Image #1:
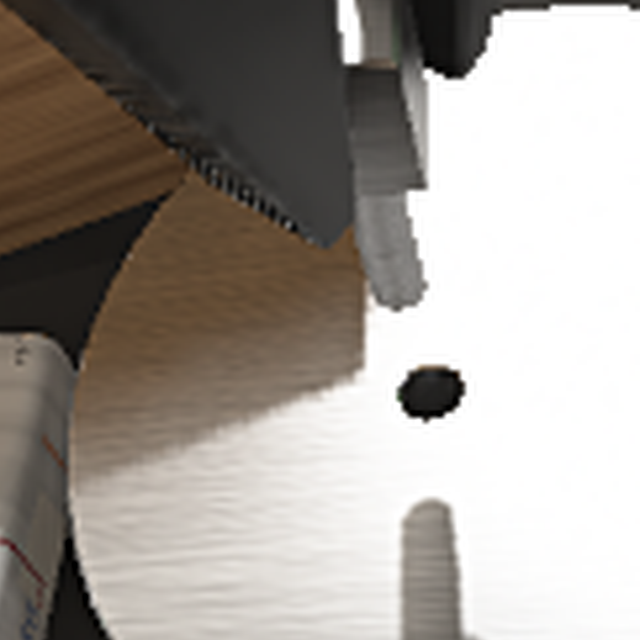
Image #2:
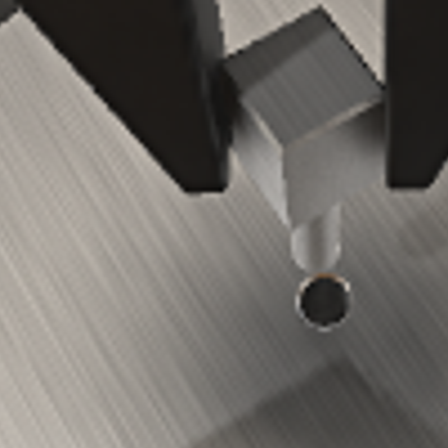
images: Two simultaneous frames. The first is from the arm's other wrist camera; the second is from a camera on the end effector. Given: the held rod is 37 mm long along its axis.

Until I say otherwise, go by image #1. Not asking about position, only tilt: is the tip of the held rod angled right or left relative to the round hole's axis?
left
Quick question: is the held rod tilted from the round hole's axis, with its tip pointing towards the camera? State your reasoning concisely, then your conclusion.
Tip at (400, 288)
20 mm back along its center line: (363, 153)
If it were straight, that would be at (349, 143)
The difference has a component of 13.8 px towards the camera
At about 9.16 px/mm, that's 13.8 / 9.16 = 1.5 mm
Its top leans asin(1.5 / 20) = 4° that way, so its tip points away from the camera
=> no
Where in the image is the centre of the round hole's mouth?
(431, 391)
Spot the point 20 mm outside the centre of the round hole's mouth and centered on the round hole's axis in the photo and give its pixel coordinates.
(387, 269)
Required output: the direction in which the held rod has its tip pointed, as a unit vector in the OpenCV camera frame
[0.13, 0.65, 0.75]
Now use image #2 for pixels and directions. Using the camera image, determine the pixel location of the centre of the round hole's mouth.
(324, 300)
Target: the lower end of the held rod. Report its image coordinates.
(315, 251)
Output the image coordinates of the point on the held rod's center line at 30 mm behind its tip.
(304, 116)
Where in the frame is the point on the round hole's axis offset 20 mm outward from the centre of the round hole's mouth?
(316, 247)
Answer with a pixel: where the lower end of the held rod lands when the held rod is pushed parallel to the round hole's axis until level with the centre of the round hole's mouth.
(322, 296)
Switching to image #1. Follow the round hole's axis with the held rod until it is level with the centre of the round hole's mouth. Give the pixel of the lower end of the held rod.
(436, 391)
